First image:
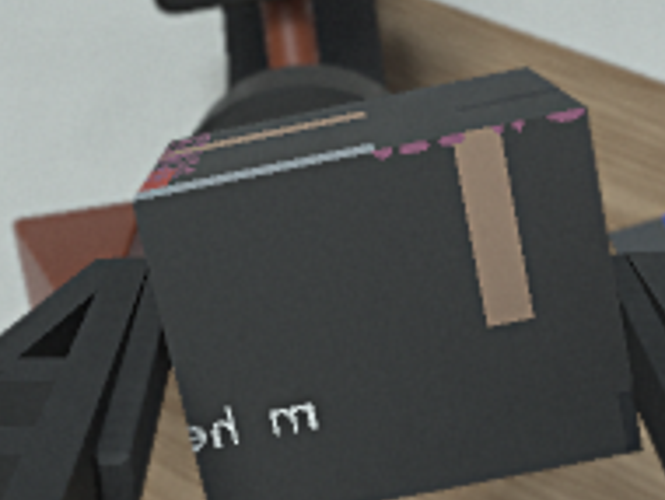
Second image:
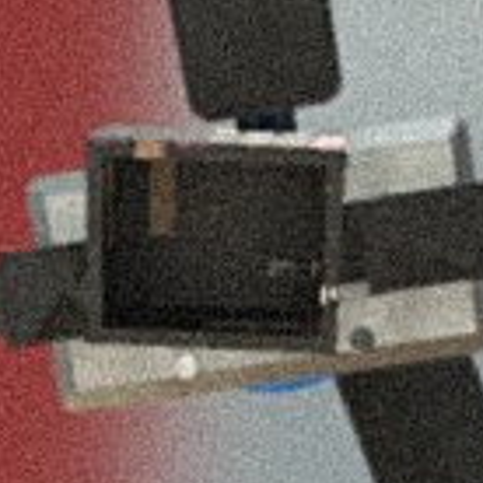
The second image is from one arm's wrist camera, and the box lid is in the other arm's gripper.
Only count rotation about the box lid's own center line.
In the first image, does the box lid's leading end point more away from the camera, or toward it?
Away
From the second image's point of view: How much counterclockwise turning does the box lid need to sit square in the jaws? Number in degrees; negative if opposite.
11.2
